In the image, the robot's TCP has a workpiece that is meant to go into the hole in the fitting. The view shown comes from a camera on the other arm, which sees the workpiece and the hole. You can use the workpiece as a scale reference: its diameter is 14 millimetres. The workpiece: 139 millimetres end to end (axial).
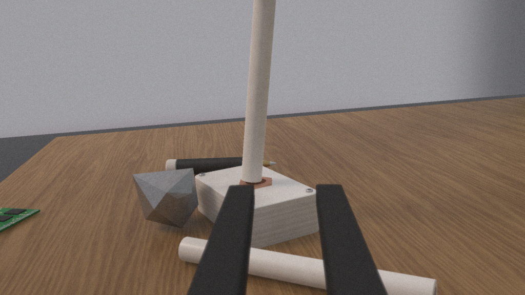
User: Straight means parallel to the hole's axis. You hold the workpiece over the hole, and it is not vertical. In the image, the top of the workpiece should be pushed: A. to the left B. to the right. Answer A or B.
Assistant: A
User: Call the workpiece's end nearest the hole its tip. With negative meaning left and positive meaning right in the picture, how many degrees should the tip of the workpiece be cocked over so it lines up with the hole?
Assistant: 8°
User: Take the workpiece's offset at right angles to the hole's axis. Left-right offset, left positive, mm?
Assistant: 3.0 mm
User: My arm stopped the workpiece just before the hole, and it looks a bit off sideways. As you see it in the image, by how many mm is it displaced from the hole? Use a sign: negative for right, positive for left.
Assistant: +3.0 mm
